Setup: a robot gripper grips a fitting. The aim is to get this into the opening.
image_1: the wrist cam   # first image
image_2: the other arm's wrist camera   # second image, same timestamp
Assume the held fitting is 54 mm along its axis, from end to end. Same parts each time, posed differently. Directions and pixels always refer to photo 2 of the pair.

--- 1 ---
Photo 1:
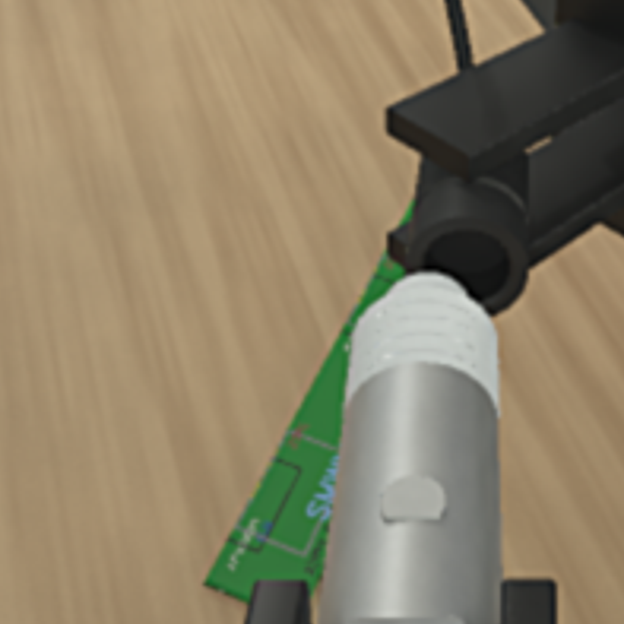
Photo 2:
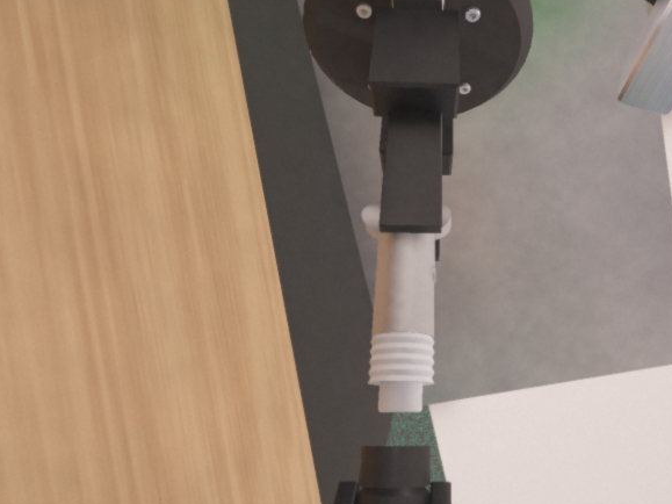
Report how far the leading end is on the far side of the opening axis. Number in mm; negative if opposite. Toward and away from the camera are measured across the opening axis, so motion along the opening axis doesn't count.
4.2
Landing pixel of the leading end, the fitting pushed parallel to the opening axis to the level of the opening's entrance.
x=398, y=446
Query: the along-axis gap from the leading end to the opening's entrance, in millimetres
7.1 mm

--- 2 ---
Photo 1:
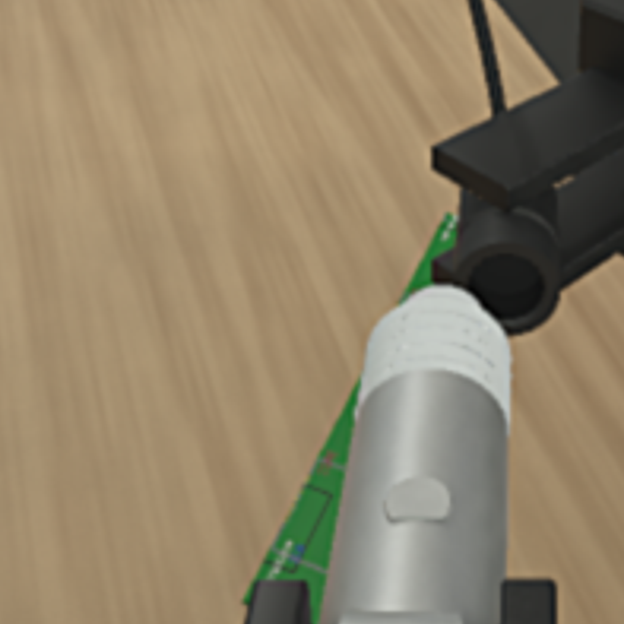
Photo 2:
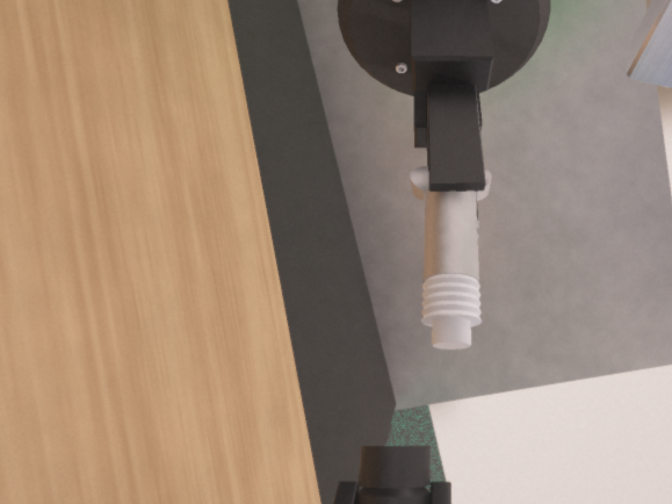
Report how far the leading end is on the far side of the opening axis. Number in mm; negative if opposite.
6.9
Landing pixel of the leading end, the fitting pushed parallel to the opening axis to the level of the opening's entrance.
x=452, y=446
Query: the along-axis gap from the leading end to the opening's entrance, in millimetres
22.8 mm

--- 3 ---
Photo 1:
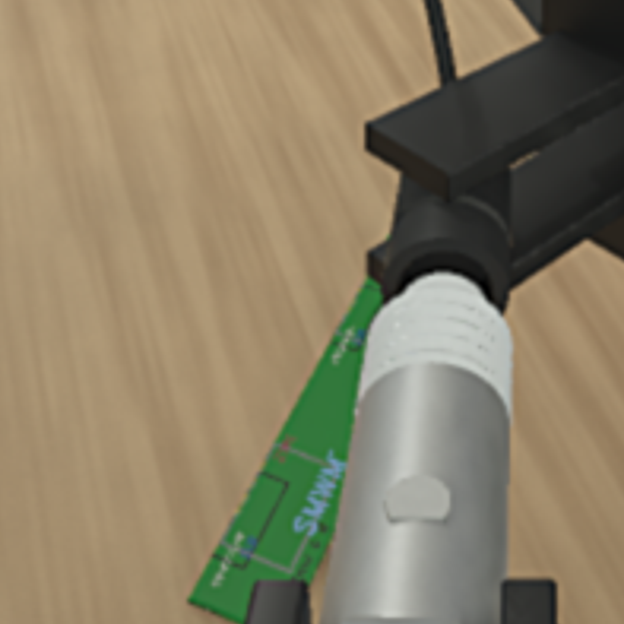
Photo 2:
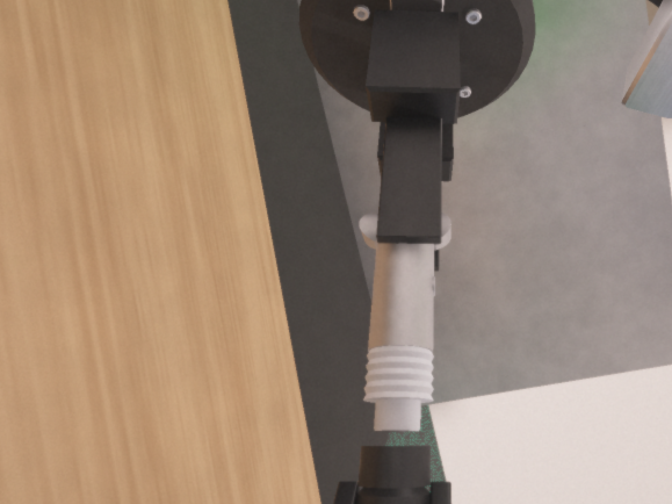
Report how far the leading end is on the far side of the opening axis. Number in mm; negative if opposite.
0.0
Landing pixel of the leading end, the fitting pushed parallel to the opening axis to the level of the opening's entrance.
x=396, y=446
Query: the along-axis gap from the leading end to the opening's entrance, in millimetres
2.9 mm

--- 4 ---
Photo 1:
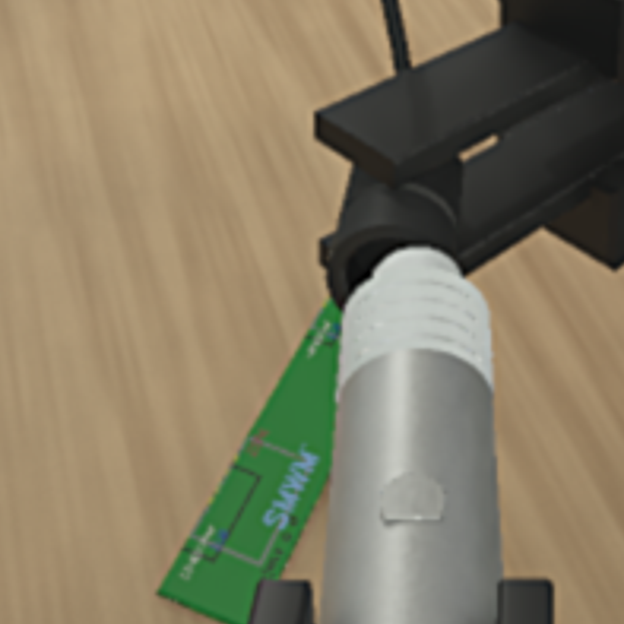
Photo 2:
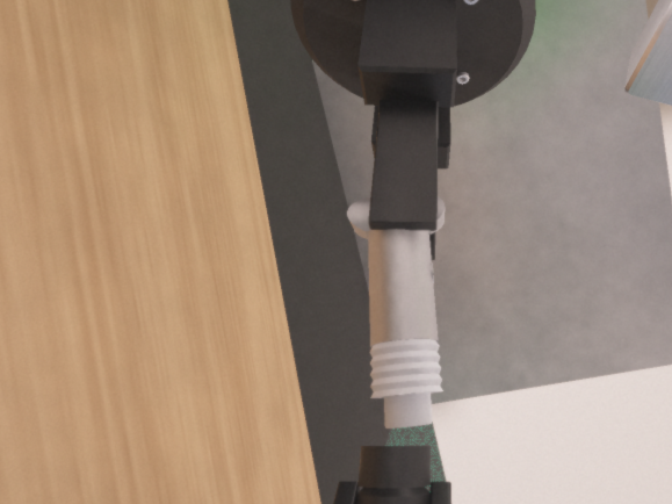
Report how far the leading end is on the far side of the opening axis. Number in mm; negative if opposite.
-3.8
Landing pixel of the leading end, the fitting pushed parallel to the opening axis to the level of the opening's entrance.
x=408, y=446
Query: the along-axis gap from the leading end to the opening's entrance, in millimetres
3.8 mm
